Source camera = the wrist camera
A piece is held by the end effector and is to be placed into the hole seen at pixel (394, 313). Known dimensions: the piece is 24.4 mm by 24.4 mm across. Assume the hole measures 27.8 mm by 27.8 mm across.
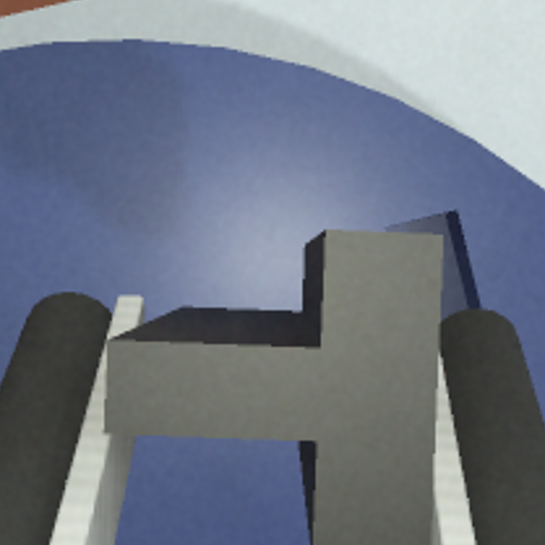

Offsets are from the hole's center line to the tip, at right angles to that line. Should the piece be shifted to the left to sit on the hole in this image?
No
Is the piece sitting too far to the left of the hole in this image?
Yes
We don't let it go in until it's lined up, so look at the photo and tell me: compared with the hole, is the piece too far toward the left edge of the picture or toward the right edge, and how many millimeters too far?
Toward the left edge, 19.2 mm
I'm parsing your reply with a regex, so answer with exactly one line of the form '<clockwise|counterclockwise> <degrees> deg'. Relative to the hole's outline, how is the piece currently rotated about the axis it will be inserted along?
clockwise 16 deg
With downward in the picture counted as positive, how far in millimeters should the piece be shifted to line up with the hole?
-1.5 mm
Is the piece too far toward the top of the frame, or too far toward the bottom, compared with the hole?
Too far toward the bottom
